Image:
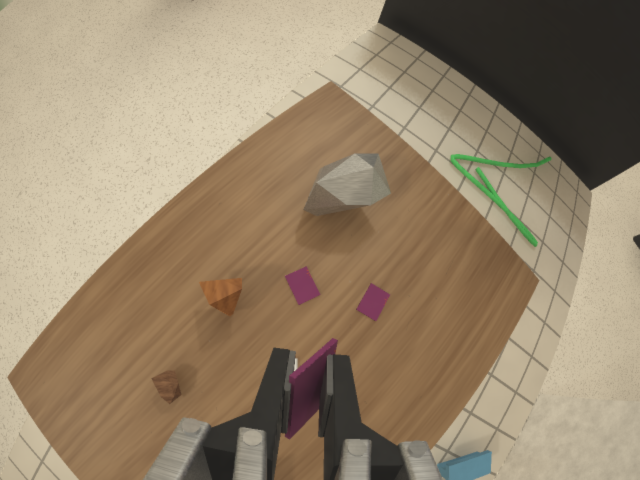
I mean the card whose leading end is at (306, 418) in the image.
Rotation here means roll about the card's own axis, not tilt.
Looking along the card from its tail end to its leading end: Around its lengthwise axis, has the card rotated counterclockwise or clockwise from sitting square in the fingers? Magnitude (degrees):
Clockwise, 32 degrees

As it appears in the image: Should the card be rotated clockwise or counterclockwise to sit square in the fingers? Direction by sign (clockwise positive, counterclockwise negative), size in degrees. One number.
-32

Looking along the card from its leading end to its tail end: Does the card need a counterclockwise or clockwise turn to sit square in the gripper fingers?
Clockwise
